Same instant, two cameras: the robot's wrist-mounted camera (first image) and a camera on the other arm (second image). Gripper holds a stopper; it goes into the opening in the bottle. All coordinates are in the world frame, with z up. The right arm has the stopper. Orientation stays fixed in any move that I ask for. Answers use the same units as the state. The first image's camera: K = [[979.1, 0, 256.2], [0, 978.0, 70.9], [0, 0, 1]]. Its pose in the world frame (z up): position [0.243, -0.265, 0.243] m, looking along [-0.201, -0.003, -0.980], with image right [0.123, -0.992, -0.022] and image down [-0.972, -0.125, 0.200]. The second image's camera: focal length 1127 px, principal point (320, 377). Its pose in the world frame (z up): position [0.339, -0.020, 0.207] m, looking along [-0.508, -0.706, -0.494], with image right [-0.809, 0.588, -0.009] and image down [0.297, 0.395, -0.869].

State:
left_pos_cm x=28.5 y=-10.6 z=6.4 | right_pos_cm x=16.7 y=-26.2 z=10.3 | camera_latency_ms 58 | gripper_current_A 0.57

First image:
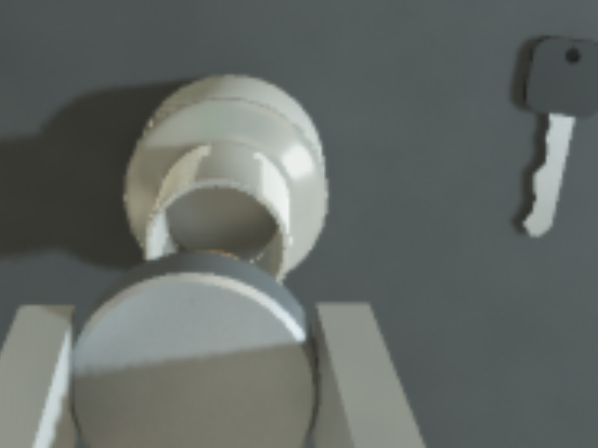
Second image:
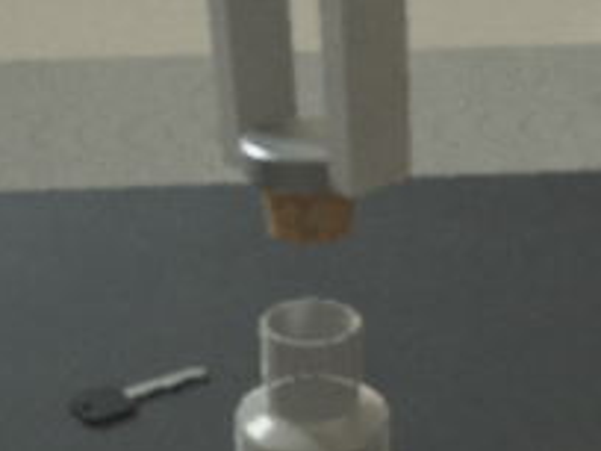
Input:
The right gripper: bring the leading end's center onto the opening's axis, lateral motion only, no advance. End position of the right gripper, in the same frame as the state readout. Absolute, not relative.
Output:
x=16.7 y=-26.2 z=10.3

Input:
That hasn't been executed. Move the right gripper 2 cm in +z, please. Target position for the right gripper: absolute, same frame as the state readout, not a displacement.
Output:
x=16.7 y=-26.2 z=12.3
